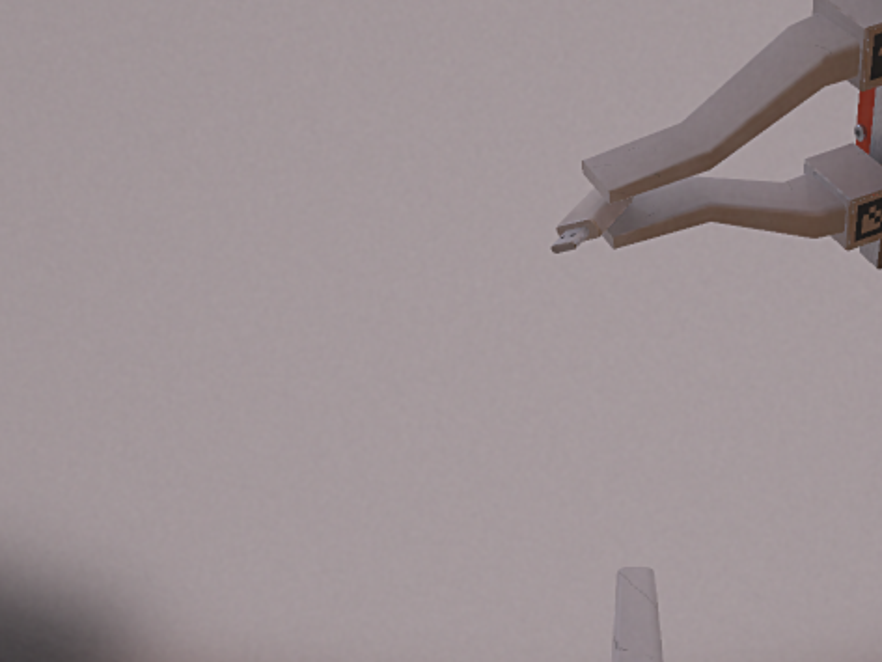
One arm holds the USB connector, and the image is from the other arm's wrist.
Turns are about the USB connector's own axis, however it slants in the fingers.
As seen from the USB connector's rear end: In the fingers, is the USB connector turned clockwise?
yes
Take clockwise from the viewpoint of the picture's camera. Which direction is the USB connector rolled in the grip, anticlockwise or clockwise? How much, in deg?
anticlockwise, 27 degrees
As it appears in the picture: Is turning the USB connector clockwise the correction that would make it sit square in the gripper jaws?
yes
